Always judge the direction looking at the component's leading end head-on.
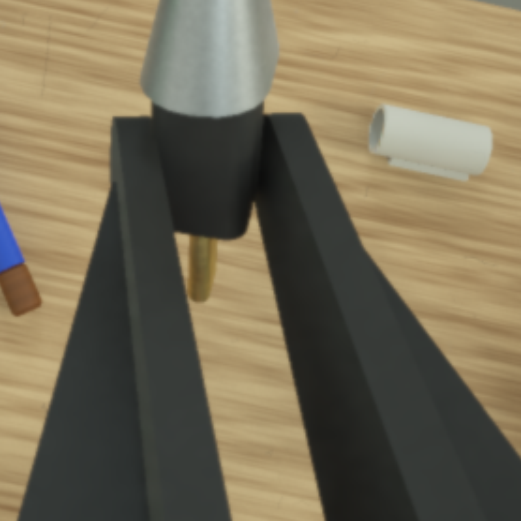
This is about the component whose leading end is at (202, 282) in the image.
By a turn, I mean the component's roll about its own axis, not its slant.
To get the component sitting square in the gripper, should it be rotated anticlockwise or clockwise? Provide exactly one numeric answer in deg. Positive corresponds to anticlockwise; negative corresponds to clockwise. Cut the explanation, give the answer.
-19
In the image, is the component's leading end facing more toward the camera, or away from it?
Away
